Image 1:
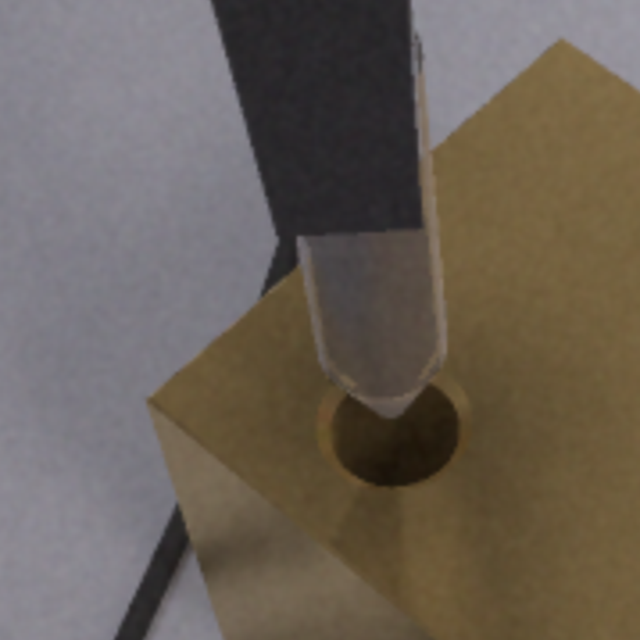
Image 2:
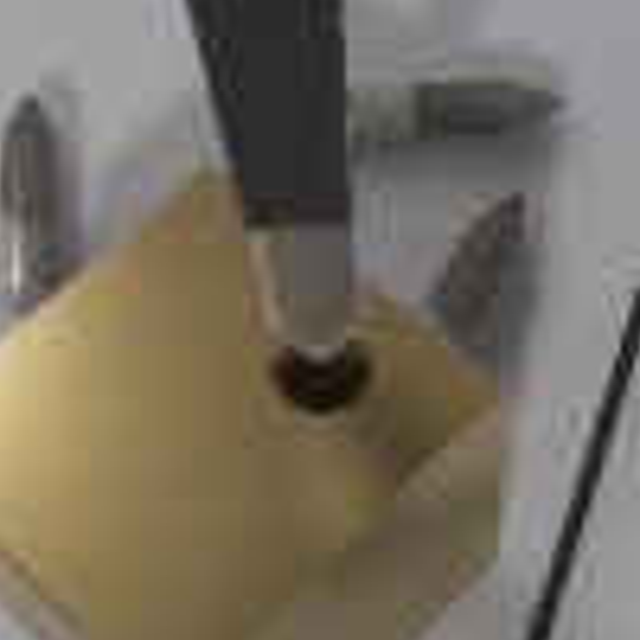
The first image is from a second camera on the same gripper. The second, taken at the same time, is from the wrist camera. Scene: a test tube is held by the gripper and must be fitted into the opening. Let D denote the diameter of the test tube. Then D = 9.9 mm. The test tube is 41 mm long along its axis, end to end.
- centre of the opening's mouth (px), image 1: [394, 423]
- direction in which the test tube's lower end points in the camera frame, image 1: [0.00, 0.47, 0.88]
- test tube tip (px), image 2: [322, 351]
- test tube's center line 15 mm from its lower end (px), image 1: [376, 297]
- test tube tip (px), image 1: [390, 404]
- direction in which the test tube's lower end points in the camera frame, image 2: [0.00, 0.47, 0.88]
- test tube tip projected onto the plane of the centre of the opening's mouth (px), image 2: [324, 365]
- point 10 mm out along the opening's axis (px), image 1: [385, 356]
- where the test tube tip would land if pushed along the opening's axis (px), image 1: [393, 423]
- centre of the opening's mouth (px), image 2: [323, 365]
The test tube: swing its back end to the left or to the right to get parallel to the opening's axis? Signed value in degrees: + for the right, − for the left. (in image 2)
0
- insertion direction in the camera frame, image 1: [0.00, 0.47, 0.88]
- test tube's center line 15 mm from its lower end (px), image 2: [312, 273]
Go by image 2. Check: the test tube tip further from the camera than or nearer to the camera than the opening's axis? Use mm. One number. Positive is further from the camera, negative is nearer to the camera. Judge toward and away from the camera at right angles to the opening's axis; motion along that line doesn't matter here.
0.0
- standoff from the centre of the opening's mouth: 3.0 mm
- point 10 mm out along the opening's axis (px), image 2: [316, 316]
